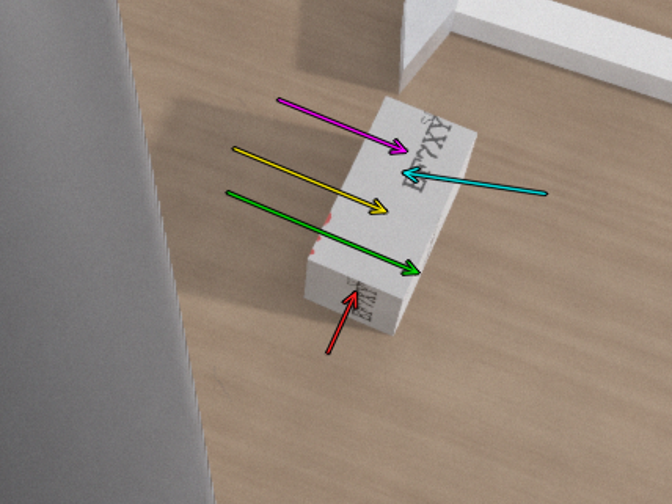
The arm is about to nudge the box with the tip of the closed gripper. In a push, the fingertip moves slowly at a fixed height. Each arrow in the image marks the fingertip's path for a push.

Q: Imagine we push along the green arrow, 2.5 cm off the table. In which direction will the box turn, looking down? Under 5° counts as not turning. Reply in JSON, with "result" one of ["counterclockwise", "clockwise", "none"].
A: {"result": "counterclockwise"}
